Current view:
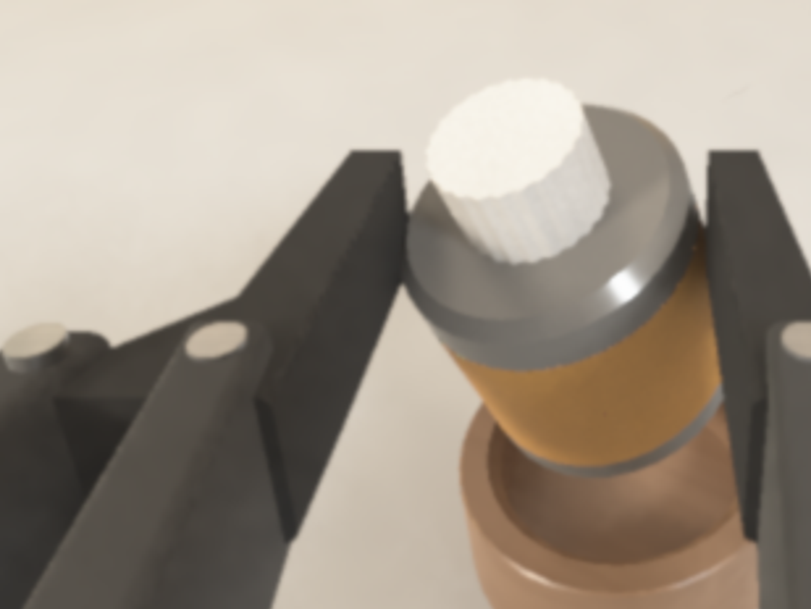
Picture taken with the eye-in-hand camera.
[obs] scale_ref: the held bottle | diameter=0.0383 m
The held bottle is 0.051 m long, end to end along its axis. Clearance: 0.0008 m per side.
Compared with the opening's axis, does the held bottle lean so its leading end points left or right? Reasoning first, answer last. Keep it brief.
Leading end at (615, 359)
50 mm back along its center line: (505, 138)
If it were straight, that would be at (595, 64)
The difference has a component of 90.2 px left
At about 8.16 px/mm, that's 90.2 / 8.16 = 11.1 mm
Its rear end leans asin(11.1 / 50) = 13° that way, so its leading end points right
Answer: Right
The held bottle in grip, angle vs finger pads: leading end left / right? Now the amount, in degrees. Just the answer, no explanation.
Right, 14 degrees
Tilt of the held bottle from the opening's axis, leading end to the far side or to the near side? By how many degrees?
Far side, 15 degrees
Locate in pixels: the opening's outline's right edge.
(744, 431)
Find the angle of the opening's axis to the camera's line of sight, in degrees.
42 degrees
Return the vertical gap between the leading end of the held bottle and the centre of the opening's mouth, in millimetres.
17.1 mm
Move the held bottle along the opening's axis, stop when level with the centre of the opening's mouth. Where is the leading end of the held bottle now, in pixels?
(620, 439)
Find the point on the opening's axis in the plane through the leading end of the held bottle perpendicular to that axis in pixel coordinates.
(617, 361)
